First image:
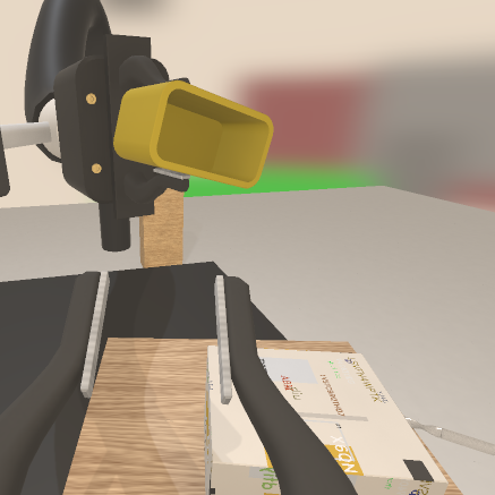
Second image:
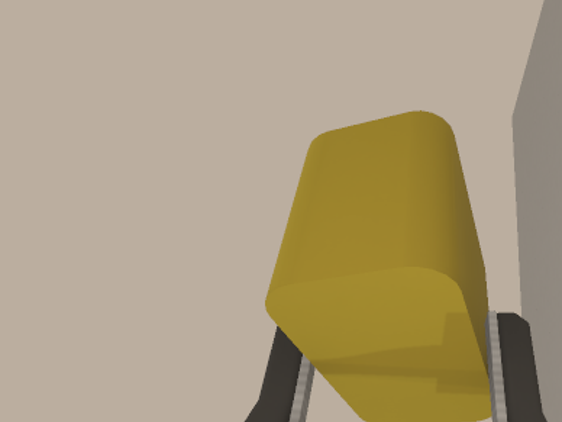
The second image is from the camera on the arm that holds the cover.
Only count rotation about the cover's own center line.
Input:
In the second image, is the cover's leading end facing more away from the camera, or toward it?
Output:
Away
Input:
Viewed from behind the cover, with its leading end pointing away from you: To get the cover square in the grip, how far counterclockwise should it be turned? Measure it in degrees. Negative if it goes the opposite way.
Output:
-16
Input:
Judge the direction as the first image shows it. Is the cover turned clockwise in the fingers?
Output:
Yes
